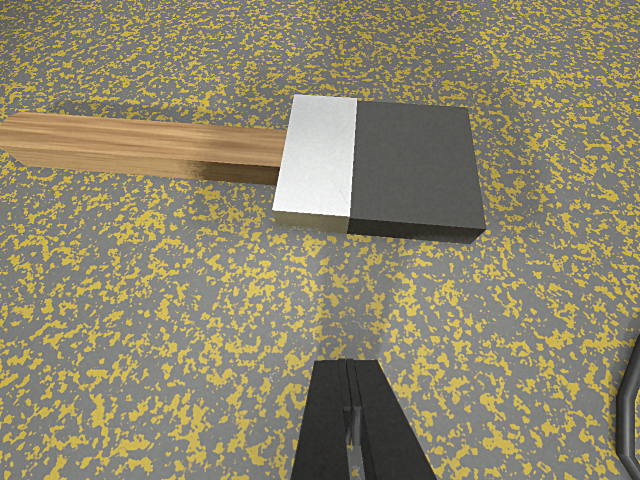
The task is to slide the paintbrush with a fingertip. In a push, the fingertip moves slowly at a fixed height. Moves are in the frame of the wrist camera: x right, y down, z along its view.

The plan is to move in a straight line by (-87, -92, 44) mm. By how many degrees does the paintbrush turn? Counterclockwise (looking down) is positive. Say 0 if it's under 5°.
-17
